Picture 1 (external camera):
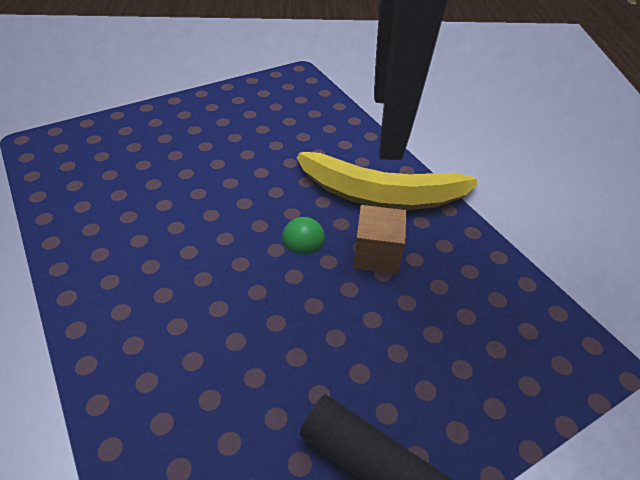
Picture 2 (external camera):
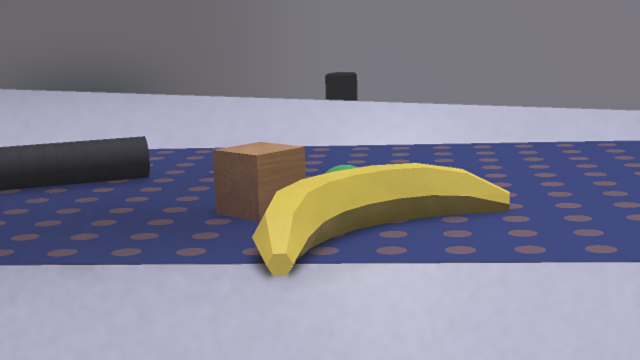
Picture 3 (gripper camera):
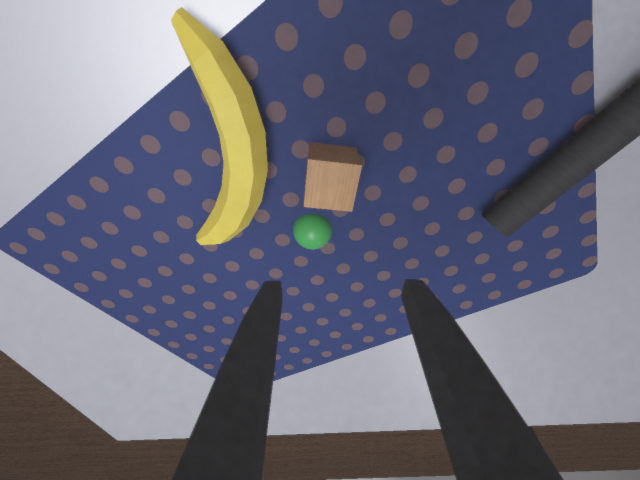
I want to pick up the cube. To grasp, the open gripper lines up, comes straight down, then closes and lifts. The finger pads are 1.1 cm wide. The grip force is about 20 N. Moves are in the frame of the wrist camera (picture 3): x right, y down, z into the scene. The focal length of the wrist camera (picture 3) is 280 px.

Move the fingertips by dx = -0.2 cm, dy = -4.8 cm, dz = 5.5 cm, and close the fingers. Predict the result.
The fingers miss it, and close on air.
